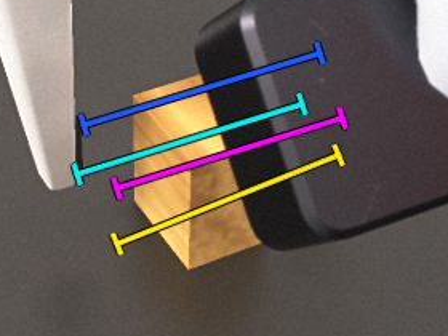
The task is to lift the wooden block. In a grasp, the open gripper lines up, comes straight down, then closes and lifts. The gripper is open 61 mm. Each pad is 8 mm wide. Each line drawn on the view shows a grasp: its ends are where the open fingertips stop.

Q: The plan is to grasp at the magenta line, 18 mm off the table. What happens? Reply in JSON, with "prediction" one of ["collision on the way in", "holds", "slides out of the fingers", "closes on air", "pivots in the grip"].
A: {"prediction": "holds"}
